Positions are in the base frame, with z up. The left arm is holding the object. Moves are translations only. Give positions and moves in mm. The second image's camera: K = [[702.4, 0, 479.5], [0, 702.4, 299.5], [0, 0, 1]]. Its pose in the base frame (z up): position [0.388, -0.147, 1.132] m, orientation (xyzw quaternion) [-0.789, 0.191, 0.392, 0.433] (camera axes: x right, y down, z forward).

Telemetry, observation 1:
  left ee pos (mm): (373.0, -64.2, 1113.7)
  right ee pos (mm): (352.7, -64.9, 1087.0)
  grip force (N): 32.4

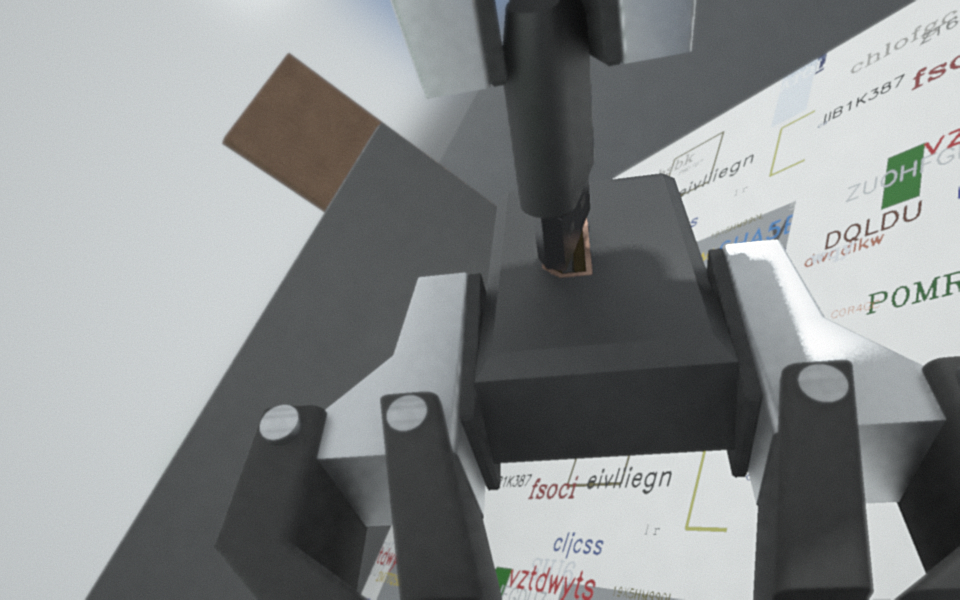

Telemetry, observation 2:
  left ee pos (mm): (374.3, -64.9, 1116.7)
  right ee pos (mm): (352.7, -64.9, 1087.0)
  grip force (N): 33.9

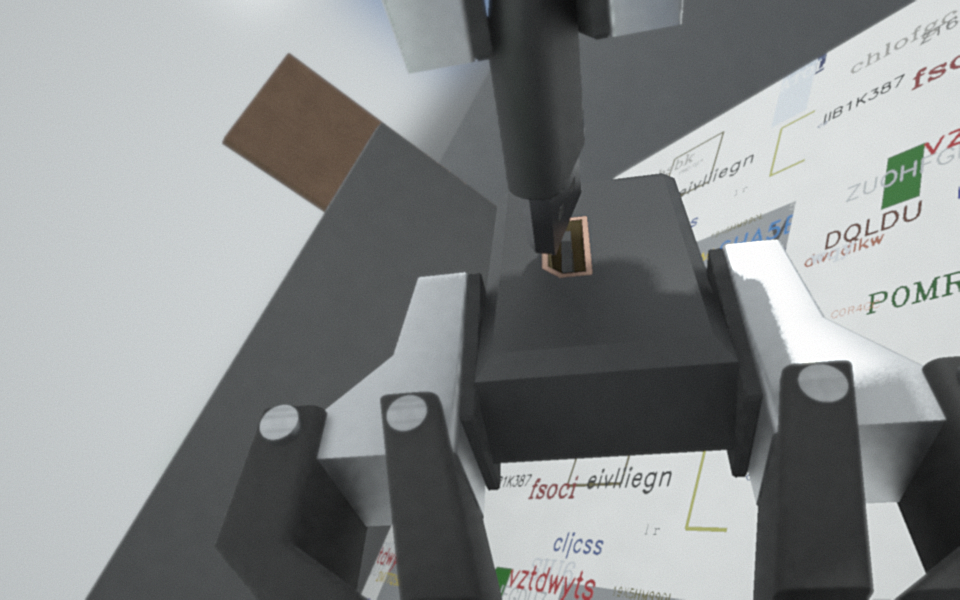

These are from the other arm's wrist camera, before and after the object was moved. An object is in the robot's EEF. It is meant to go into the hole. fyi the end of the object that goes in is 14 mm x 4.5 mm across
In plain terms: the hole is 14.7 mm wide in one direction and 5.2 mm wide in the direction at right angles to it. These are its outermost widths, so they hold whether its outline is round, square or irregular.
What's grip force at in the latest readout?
33.9 N
